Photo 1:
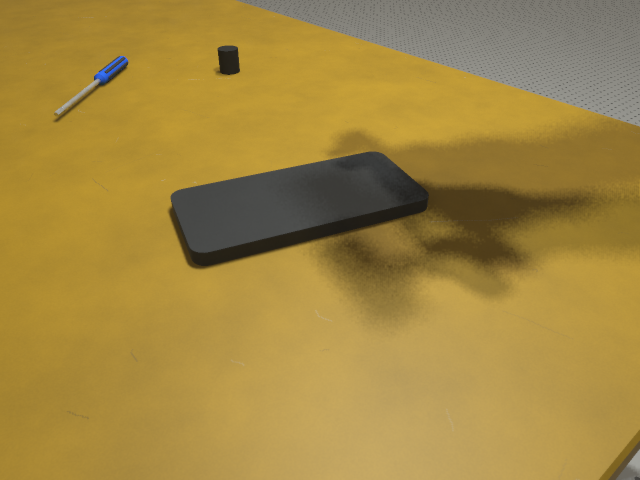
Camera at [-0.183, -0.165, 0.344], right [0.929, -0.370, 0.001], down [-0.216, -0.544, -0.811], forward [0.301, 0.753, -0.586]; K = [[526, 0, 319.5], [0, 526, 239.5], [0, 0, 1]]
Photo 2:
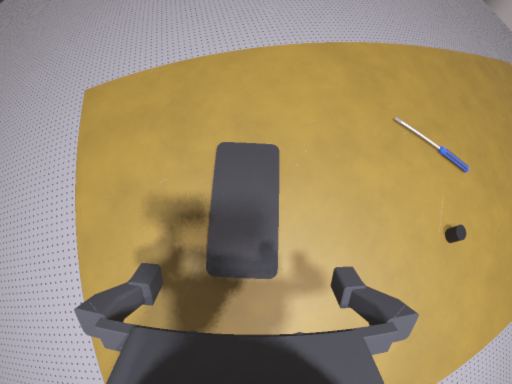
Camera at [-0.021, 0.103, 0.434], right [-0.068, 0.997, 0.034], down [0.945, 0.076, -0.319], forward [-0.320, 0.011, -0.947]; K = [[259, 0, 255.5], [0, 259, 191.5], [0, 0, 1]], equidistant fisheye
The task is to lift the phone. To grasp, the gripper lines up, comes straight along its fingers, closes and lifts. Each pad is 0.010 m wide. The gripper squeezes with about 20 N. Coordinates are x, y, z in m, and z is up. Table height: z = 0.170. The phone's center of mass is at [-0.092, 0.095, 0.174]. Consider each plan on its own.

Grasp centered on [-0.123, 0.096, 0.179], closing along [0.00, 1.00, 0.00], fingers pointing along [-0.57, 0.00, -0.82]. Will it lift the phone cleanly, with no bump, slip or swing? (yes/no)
yes

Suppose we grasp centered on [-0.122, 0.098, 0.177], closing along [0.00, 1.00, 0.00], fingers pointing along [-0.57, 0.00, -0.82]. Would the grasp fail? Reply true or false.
false

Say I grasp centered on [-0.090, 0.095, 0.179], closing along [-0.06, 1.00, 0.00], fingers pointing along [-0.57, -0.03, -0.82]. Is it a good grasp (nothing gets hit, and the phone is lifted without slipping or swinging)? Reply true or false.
true

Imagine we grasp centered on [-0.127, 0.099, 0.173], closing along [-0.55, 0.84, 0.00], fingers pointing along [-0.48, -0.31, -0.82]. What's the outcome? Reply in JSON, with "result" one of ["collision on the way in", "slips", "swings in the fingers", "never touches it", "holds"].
{"result": "collision on the way in"}

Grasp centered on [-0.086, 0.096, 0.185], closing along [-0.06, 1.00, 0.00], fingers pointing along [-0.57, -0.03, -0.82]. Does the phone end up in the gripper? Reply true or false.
false

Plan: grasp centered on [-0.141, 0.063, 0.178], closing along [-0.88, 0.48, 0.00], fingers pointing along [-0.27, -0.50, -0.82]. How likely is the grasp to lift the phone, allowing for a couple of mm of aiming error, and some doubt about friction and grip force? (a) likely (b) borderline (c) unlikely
c
